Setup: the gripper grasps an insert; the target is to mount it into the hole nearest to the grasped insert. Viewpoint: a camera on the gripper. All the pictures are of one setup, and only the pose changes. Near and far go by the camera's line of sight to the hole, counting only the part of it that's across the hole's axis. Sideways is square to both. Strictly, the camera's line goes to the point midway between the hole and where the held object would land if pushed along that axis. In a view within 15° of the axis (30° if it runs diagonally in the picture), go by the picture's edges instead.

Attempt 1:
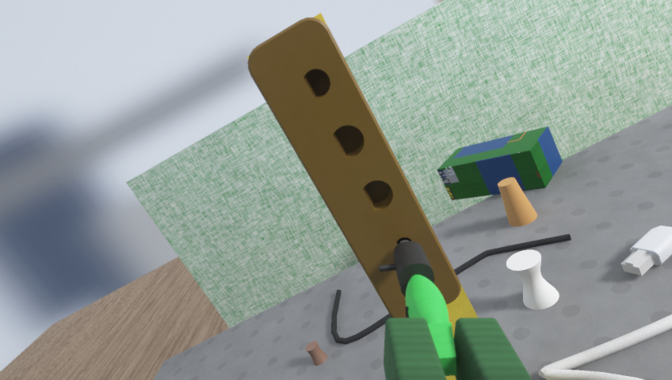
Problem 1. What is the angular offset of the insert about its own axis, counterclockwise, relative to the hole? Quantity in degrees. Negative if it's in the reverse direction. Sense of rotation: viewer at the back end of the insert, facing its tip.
-23

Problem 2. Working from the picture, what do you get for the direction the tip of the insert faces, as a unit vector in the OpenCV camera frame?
[0.02, -0.27, 0.96]

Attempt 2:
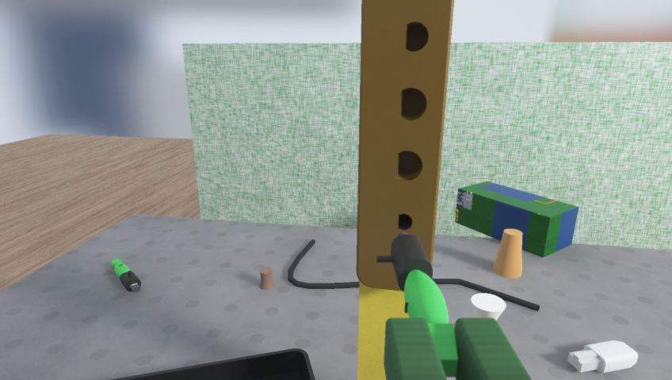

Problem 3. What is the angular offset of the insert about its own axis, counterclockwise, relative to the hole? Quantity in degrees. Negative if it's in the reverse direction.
0

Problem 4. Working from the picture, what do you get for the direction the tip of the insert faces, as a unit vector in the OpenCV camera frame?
[0.00, -0.32, 0.95]

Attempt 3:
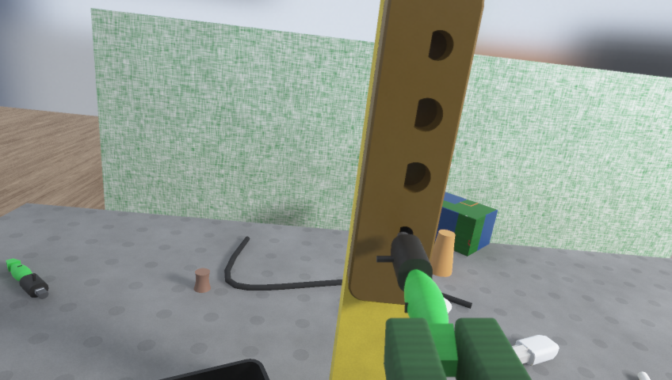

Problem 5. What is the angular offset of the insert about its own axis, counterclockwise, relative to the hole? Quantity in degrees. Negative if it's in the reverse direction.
+6

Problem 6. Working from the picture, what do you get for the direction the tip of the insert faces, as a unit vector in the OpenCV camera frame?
[0.00, -0.33, 0.95]

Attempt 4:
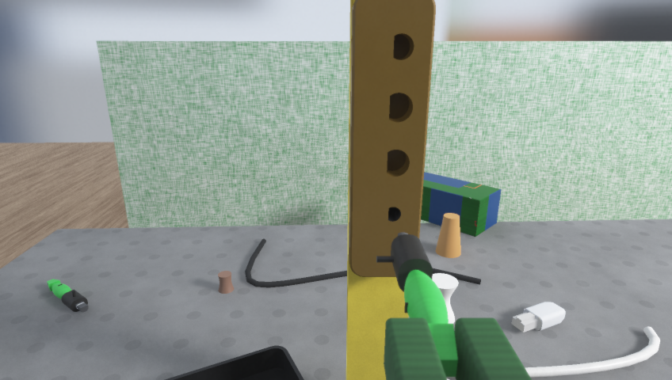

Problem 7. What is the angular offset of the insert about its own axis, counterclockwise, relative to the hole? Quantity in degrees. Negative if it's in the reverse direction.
0

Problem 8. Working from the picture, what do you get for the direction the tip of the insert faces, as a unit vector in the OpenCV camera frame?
[0.00, -0.32, 0.95]
